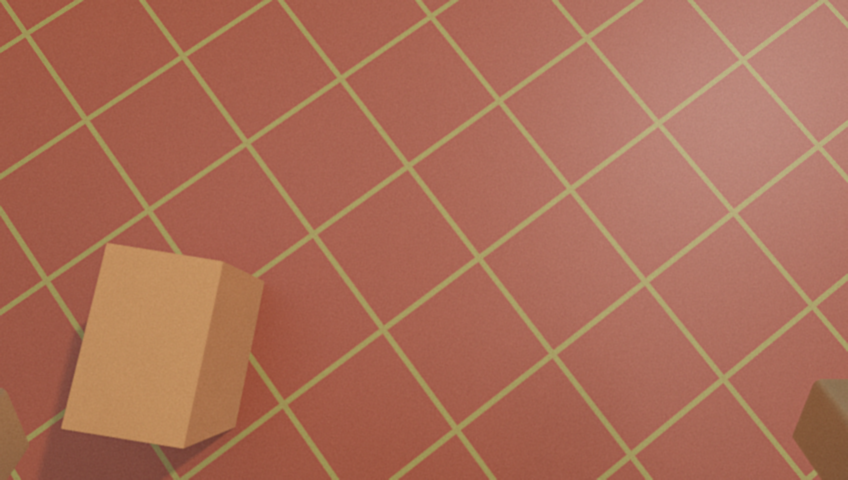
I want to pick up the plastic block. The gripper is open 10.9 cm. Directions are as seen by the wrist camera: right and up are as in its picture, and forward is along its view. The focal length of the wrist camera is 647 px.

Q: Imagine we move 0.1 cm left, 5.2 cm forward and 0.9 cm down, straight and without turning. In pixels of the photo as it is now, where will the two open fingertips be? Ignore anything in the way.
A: (164, 394) and (660, 389)

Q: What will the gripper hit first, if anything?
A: The plastic block
